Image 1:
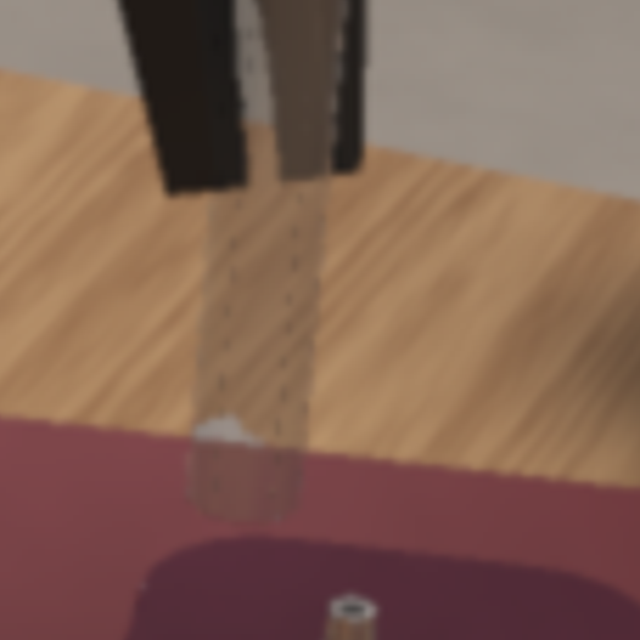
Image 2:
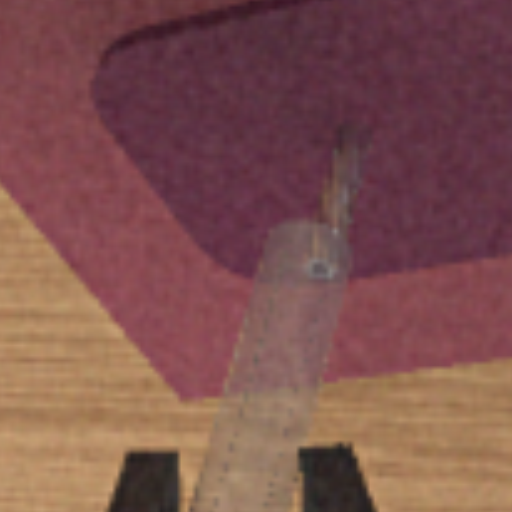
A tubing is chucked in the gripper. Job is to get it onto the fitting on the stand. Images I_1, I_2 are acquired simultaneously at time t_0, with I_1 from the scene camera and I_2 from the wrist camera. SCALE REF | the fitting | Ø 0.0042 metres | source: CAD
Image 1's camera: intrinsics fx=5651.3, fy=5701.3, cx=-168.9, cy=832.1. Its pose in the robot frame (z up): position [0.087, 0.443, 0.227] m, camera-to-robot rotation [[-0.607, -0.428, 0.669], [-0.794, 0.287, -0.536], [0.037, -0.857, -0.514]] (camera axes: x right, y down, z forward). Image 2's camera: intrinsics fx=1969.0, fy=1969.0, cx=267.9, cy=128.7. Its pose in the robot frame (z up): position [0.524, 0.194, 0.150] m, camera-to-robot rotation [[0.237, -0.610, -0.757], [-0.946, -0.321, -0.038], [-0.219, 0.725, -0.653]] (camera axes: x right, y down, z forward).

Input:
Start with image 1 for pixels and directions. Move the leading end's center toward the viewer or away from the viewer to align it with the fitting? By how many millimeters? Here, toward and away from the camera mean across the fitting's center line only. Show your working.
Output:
Image 1: leading end at (243, 498), fitting at (353, 608)
Image 2: leading end at (310, 246), fitting at (319, 269)
Let g be the gap along the axis, d the offset away from image 1's camera, and s the offset to the right in image 1
s ≈ -9.0 mm
In image 1 it looks 7.5 mm out along the axis: 0.88 g + 0.47 d + 0.01 s = 7.5
In image 2 it looks -2.0 mm out along the axis: 0.8 g - 0.39 d + 0.46 s = -2.0
Solving: g = 5.5 mm, d = 5.8 mm
Final answer: 5.8 mm toward

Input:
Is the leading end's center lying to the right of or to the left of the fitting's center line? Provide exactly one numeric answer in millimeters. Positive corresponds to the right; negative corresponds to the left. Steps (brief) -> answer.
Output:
Leading end at (243, 498), fitting at (353, 608)
Gap along the axis ≈ 5.6 mm
Pushed straight on, it lands at (237, 563)
Its miss has a component of 118.6 px to the left
Scale that way ≈ 13.12 px/mm
Offset = 118.6 / 13.12 = 9.0 mm
Final answer: -9.0

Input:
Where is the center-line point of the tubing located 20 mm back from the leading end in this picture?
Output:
(263, 259)

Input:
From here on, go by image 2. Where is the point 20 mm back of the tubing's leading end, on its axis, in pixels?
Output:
(266, 409)

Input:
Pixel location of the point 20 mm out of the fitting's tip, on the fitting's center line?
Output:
(279, 424)

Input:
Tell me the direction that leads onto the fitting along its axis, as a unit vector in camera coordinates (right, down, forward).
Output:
[0.22, -0.73, 0.65]

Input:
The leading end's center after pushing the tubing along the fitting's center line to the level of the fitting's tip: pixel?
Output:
(321, 205)
